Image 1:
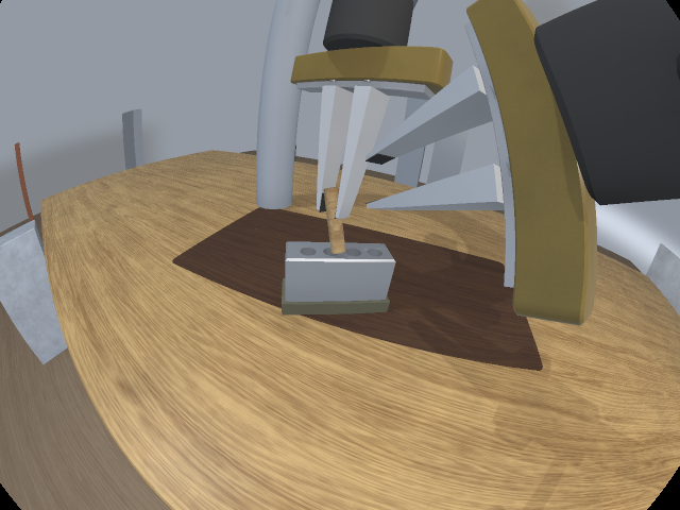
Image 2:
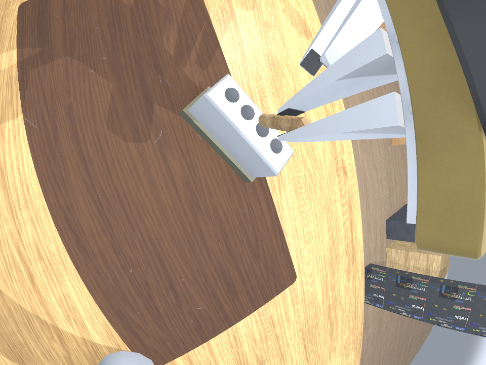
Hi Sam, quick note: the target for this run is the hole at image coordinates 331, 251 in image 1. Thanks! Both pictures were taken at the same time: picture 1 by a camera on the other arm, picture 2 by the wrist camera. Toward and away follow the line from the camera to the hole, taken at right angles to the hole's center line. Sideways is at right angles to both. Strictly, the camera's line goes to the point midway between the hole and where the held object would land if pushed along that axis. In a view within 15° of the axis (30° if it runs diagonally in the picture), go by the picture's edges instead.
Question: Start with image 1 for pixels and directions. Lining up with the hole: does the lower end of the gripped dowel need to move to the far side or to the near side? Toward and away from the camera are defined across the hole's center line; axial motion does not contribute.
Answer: Far side

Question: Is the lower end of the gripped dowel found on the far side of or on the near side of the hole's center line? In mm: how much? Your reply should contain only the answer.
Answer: 4.5 mm to the near side

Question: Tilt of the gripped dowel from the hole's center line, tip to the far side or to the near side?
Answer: Near side

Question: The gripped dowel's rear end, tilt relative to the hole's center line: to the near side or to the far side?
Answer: Far side

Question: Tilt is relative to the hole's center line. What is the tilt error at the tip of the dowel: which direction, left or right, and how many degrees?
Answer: Right, 13°

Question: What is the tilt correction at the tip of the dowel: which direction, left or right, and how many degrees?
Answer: Left, 13°
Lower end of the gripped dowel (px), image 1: [338, 251]
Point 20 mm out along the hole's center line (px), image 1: [333, 232]
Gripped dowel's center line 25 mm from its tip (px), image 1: [335, 224]
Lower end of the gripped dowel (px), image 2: [264, 120]
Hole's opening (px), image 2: [262, 129]
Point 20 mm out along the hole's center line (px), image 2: [275, 125]
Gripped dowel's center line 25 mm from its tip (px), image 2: [280, 122]
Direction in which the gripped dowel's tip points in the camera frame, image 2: [-0.46, -0.29, 0.84]
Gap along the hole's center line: 3.9 mm
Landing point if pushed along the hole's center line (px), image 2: [262, 121]
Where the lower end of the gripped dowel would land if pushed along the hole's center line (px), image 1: [337, 255]

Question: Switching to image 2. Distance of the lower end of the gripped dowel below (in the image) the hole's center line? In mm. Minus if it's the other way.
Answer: -7.3

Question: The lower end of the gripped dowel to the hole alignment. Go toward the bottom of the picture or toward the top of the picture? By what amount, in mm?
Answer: 7.3 mm down
